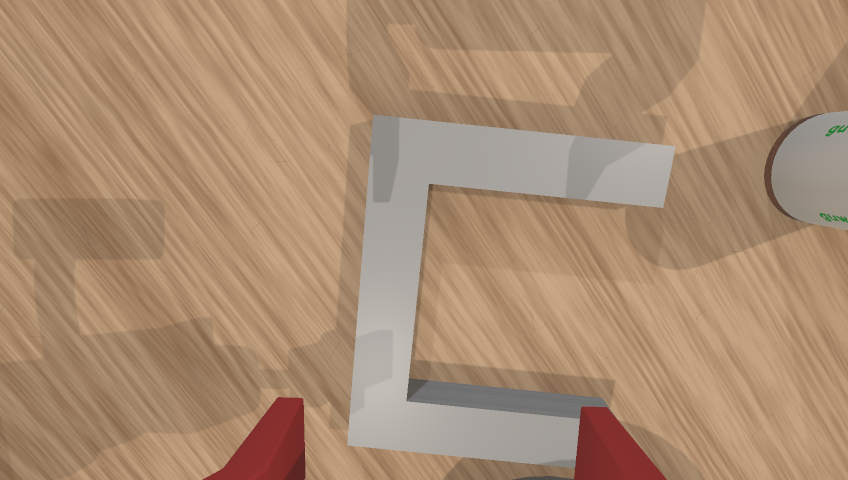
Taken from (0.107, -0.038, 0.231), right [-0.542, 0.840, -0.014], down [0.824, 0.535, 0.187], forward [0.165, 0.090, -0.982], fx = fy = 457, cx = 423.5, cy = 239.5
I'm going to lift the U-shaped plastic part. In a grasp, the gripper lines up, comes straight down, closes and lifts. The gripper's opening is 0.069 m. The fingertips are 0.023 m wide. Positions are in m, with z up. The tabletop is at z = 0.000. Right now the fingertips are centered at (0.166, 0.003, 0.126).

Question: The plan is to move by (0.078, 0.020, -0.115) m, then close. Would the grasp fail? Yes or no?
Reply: Yes

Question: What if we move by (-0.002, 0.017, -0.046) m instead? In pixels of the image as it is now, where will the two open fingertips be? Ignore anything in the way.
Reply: (382, 378) and (577, 384)

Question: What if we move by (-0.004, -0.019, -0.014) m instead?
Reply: (265, 363) and (512, 371)
